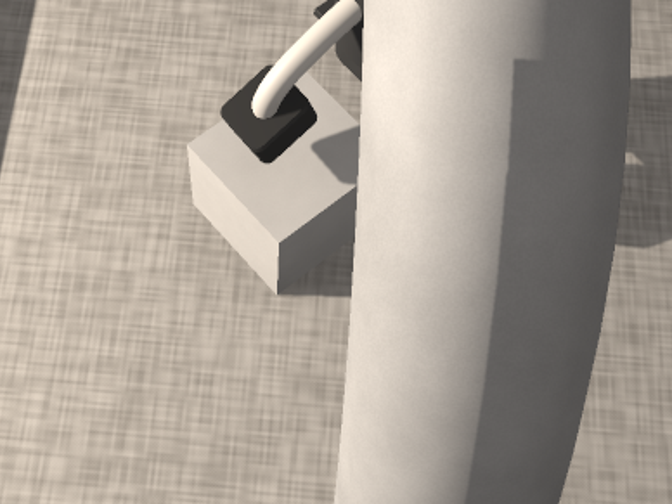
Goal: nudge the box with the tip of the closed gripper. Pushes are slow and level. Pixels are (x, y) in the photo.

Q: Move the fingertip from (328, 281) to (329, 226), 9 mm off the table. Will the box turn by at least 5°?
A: Yes.
